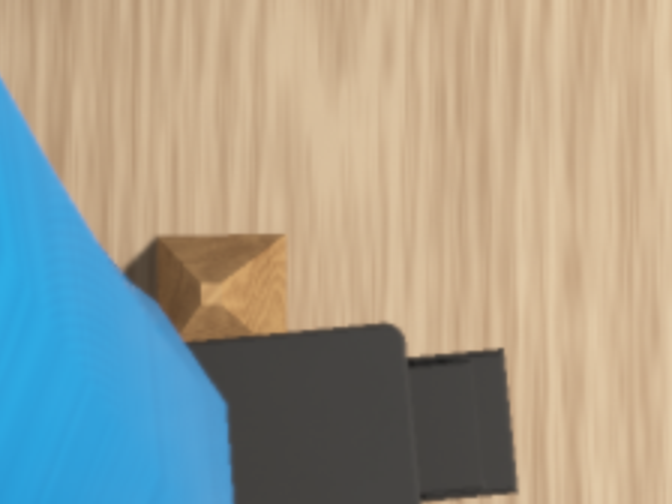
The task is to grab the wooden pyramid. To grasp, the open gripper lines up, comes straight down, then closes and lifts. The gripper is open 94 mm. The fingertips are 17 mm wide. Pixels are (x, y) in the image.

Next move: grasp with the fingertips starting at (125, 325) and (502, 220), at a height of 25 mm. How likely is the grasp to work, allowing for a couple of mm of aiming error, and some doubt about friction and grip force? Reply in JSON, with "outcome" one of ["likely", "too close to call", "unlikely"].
{"outcome": "likely"}
